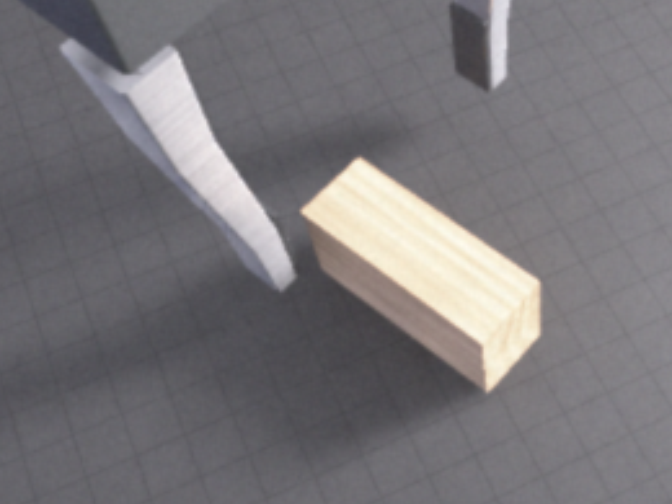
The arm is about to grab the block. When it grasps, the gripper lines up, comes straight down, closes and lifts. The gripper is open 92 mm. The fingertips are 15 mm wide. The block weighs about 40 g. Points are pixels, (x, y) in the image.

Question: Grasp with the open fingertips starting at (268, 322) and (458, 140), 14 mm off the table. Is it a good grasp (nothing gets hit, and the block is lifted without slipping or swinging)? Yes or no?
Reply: Yes
